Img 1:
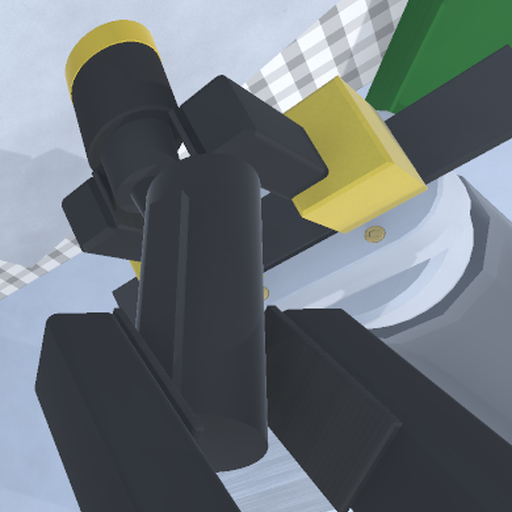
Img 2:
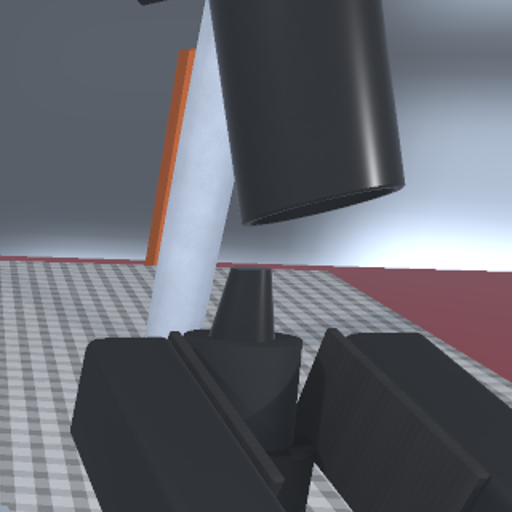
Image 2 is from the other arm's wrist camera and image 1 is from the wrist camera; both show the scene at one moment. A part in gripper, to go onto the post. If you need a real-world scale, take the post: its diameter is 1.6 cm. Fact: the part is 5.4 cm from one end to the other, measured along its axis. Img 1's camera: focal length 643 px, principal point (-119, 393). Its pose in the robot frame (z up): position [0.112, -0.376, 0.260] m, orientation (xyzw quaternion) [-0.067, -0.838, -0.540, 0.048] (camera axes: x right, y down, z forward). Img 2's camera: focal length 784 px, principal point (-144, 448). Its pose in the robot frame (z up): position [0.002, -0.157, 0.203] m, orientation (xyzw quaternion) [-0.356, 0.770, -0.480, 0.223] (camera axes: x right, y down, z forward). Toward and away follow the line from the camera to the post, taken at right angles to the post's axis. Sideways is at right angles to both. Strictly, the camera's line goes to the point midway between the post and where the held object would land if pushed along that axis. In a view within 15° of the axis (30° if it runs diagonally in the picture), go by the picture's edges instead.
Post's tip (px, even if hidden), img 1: (159, 219)
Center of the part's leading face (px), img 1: (201, 194)
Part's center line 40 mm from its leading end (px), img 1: (196, 369)
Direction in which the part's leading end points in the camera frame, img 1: [0.25, -0.85, 0.46]
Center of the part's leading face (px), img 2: (319, 207)
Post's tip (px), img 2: (250, 268)
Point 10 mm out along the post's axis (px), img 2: (262, 186)
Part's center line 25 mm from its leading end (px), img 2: (294, 19)
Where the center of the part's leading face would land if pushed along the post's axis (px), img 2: (311, 261)
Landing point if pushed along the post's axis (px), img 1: (191, 167)
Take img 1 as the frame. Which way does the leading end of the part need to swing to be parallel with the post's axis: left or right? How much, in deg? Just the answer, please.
Left, 14 deg
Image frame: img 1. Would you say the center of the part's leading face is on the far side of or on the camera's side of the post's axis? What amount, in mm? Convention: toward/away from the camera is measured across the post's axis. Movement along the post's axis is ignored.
Camera's side, 11.4 mm
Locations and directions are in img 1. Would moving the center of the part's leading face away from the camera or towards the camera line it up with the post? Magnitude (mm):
Away, 11.4 mm
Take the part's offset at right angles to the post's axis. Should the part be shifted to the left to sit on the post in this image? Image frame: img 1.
Yes
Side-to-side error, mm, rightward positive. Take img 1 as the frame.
8.6 mm
